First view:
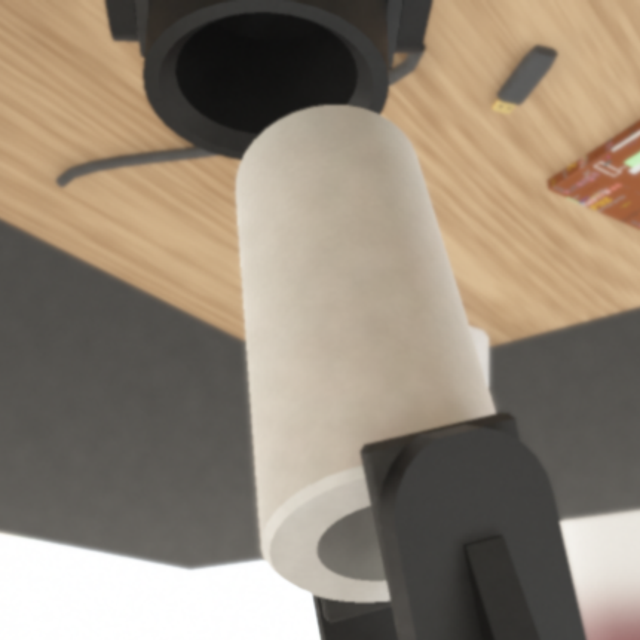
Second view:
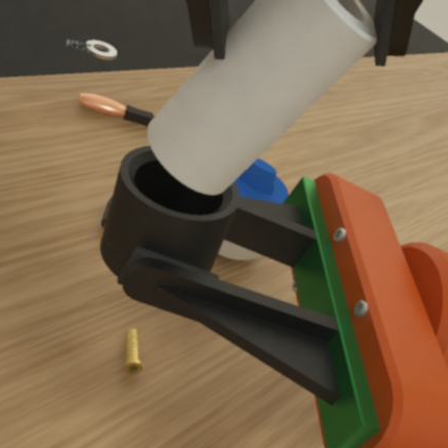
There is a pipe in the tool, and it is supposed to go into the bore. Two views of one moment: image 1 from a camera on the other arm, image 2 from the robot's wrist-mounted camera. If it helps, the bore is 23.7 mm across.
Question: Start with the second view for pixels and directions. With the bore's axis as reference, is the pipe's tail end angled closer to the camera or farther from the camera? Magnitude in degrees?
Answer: 1° closer
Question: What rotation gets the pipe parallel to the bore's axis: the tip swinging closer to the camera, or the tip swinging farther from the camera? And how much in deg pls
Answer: 1° closer
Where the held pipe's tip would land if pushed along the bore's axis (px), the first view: (327, 102)
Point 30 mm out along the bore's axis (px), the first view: (261, 300)
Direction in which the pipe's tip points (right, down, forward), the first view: [-0.09, -0.75, 0.66]
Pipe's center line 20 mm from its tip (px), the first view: (348, 296)
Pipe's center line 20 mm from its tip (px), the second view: (242, 99)
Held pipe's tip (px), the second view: (189, 155)
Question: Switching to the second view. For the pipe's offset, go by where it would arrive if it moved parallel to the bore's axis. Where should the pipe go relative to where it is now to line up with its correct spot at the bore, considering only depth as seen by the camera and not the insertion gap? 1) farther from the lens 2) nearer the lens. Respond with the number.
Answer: 1
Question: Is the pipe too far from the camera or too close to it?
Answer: Too close to the camera, by 8.2 mm.
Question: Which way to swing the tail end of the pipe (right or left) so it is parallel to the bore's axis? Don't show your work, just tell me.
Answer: Left
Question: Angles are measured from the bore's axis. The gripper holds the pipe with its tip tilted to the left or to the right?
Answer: The tip is tilted to the left.
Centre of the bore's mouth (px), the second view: (182, 180)
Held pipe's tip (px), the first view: (327, 187)
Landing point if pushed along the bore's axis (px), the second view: (175, 197)
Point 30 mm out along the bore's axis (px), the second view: (215, 79)
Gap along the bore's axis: 13.1 mm
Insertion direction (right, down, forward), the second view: [-0.39, 0.72, 0.58]
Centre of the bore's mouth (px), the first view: (266, 91)
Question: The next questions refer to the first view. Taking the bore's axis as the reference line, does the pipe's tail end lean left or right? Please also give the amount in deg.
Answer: 5° right
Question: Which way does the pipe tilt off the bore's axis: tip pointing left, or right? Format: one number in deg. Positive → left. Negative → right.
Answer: 5
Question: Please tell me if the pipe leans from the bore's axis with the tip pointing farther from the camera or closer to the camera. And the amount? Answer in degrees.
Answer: 20° farther
